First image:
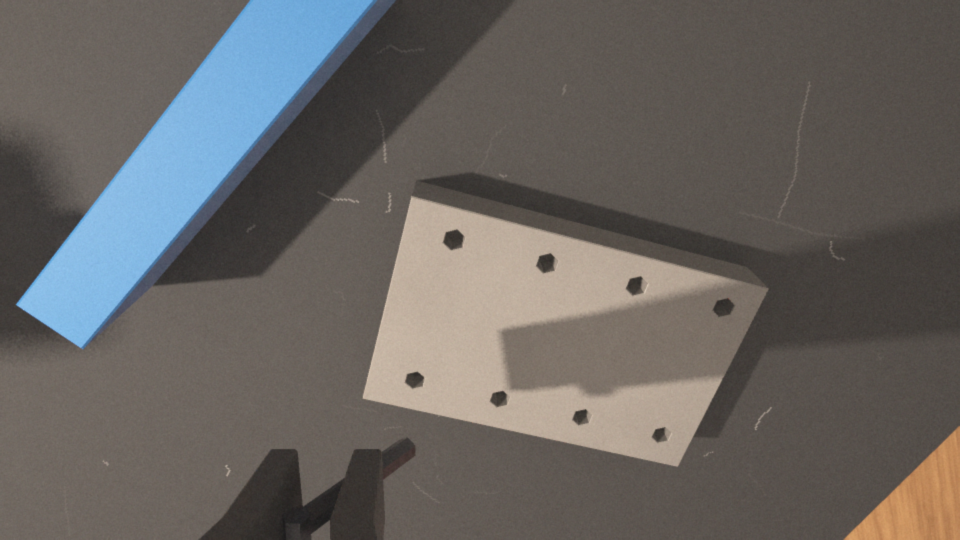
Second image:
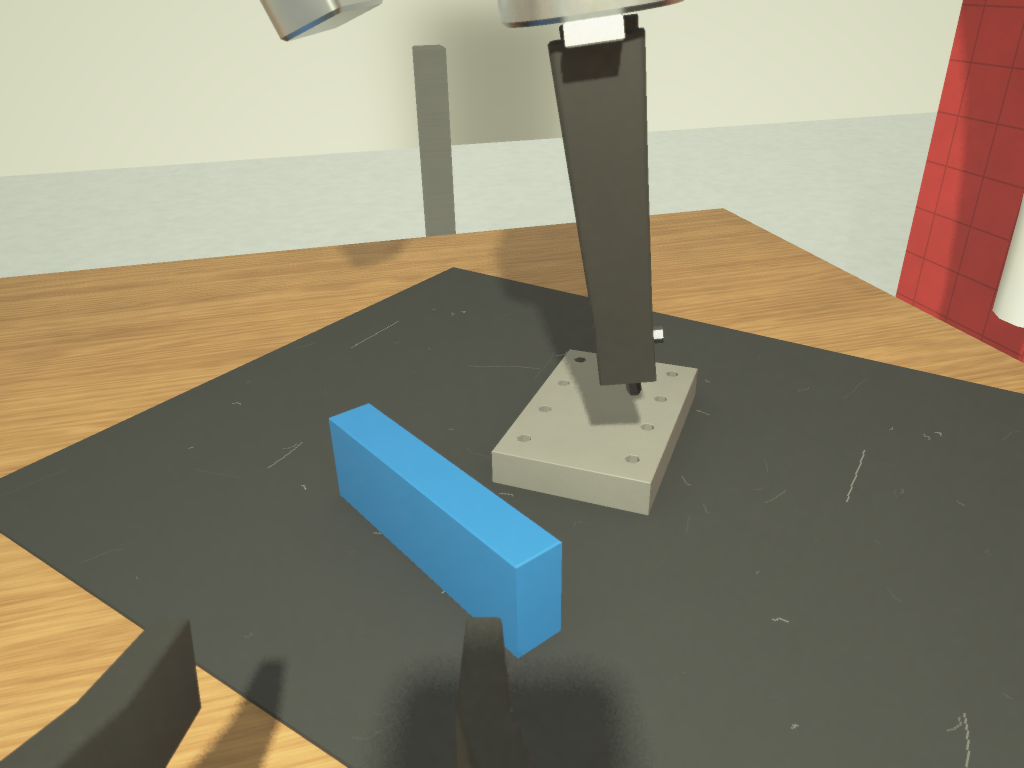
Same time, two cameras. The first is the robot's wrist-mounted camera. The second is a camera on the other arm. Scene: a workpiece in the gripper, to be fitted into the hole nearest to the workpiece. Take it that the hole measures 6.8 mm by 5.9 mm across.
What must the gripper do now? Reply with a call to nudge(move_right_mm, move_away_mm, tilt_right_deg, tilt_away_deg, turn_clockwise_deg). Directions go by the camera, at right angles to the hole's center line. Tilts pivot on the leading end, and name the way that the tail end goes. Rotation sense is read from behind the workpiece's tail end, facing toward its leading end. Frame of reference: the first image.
nudge(-0.6, 1.1, 33, 4, 16)
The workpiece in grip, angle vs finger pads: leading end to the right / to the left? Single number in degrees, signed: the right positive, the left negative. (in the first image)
31
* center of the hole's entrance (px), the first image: (415, 380)
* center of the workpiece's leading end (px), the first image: (408, 446)
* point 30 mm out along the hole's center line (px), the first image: (406, 441)
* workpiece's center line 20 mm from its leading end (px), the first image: (358, 482)
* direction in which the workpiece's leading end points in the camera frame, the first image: [0.52, -0.20, 0.83]
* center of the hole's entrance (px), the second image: (632, 458)
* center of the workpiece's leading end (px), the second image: (634, 390)
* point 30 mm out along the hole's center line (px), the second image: (636, 398)
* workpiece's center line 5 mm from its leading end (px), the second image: (633, 384)
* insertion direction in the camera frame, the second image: [0.01, 0.88, 0.47]
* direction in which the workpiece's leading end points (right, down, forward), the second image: [0.21, 0.49, 0.85]
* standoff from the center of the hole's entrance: 33.5 mm
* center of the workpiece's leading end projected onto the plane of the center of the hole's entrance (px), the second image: (630, 457)
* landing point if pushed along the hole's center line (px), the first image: (417, 377)
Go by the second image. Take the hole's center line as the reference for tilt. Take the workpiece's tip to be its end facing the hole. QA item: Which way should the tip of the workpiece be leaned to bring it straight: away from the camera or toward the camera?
The tip should be leaned 33° toward the camera.
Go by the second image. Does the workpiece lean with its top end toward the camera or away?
toward
